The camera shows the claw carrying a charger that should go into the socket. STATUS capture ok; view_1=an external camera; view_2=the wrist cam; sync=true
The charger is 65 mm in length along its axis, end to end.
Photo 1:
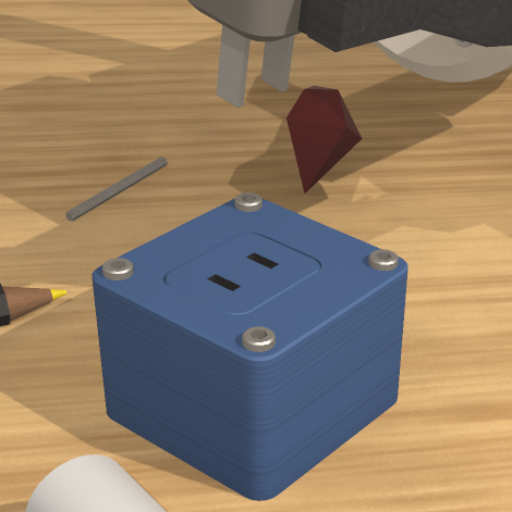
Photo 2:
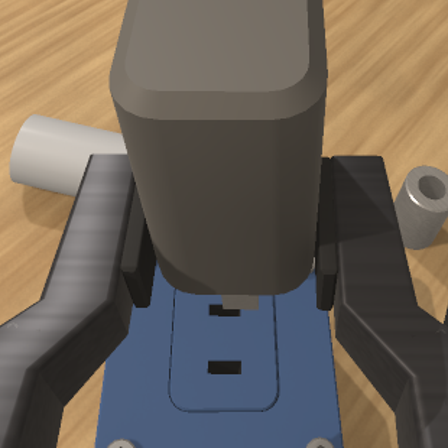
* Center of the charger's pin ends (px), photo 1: [252, 93]
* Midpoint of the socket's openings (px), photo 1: [243, 271]
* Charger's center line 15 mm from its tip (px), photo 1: [259, 24]
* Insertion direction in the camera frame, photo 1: [-0.06, 0.80, 0.60]
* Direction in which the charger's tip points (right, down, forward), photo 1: [-0.17, 0.74, 0.65]
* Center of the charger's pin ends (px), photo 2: [242, 271]
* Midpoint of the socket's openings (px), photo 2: [224, 337]
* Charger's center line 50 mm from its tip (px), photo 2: [227, 102]
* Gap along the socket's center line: 41 mm
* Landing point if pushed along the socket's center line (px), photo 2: [225, 354]
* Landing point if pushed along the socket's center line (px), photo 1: [254, 265]
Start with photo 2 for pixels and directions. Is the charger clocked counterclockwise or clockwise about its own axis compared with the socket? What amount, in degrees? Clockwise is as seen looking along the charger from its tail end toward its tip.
Clockwise, 3 degrees
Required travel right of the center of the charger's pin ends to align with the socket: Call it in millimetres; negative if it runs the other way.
-1
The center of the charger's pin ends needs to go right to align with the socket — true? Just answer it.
No
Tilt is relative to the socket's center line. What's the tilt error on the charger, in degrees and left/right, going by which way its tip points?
8° right
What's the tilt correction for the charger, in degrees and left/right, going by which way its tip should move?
8° left
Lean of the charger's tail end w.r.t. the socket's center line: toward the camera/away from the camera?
Toward
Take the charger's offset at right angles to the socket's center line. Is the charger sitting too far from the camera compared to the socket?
No
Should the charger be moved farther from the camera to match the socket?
Yes
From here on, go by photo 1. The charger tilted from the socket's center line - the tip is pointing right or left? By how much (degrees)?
Left, 6 degrees
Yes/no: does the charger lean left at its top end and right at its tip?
no
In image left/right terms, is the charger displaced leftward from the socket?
No
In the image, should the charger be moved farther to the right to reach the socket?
No
